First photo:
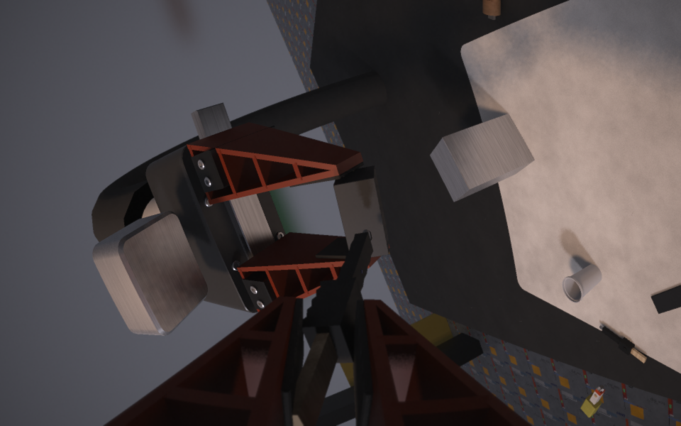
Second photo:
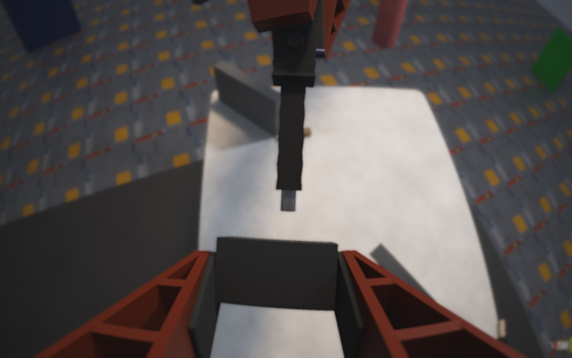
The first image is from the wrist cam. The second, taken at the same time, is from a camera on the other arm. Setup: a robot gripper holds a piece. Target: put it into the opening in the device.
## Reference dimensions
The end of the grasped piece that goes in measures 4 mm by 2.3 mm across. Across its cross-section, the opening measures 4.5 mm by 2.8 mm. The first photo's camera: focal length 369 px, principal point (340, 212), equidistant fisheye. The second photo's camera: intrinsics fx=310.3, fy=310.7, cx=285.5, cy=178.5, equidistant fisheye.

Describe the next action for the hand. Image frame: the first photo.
Swing the piece's rear end 6.9 degrees right, pivoting on its tip. Roll it 2.8 degrees clockwise, as seen from its rear end. Shift the piece 4 mm away from the camera. Then slide it straight in.
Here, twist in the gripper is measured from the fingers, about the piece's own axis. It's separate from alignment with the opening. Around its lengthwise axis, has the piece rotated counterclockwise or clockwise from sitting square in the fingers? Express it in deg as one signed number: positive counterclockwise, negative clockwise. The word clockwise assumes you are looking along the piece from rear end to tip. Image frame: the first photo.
18.1
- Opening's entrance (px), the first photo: (367, 235)
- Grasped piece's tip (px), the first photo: (366, 234)
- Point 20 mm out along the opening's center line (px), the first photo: (365, 264)
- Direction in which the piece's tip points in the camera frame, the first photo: [0.22, -0.39, 0.89]
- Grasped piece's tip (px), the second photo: (287, 211)
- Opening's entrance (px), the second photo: (301, 241)
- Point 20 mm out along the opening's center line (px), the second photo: (305, 164)
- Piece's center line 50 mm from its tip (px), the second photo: (295, 33)
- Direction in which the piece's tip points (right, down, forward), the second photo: [-0.04, 1.00, -0.04]
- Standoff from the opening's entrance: 7 mm
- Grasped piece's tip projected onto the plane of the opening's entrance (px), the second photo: (286, 240)
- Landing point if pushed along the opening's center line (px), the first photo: (367, 225)
